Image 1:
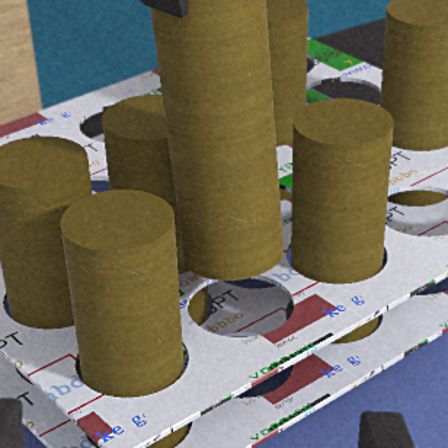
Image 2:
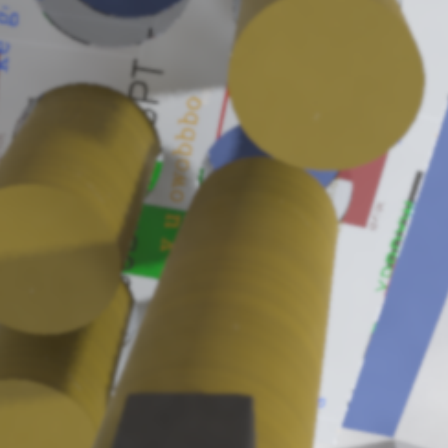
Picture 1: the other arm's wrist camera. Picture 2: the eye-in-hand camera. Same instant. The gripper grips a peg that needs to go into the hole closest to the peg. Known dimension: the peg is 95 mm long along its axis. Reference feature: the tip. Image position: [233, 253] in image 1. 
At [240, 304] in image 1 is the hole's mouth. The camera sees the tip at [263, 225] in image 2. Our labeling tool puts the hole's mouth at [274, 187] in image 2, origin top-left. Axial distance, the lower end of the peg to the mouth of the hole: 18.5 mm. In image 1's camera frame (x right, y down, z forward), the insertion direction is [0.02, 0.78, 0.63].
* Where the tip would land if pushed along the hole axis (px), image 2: [265, 187]
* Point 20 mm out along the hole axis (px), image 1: [239, 252]
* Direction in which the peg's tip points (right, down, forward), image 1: [0.09, 0.81, 0.58]

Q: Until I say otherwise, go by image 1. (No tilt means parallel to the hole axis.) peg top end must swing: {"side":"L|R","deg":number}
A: {"side":"R","deg":3.9}

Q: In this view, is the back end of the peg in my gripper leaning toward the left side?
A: Yes
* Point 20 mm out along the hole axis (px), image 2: [273, 227]
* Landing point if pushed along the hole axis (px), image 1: [235, 301]
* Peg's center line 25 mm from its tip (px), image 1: [226, 181]

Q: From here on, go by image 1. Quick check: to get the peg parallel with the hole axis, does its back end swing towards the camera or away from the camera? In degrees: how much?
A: 3.3° towards

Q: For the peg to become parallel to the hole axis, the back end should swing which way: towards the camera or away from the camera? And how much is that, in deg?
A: 3.3° towards
